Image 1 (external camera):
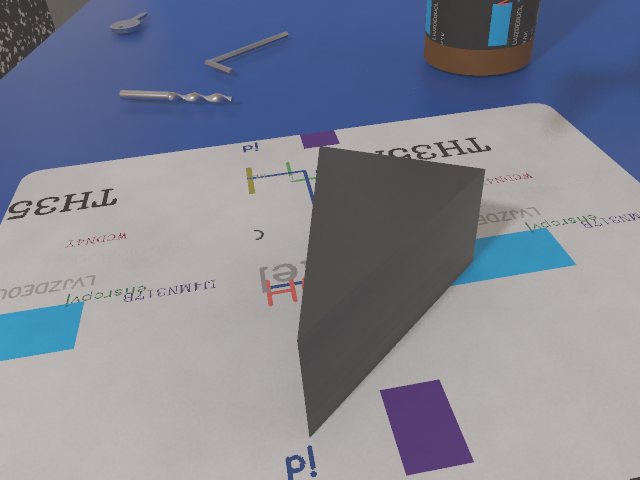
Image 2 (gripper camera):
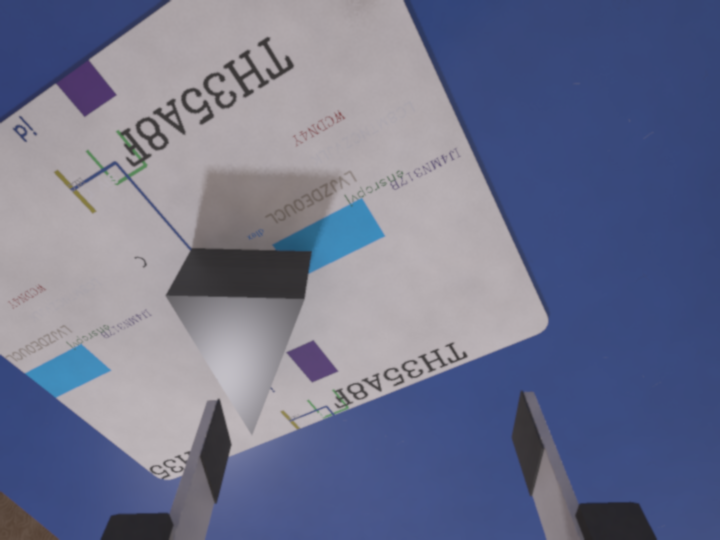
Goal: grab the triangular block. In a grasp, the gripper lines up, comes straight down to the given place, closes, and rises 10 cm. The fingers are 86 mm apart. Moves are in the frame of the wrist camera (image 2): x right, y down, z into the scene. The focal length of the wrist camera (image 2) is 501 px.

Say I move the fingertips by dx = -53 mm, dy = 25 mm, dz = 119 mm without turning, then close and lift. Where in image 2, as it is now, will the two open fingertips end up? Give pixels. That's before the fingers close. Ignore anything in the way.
[185, 401] and [346, 397]

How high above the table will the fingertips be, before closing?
17 mm

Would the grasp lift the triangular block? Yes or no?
Yes
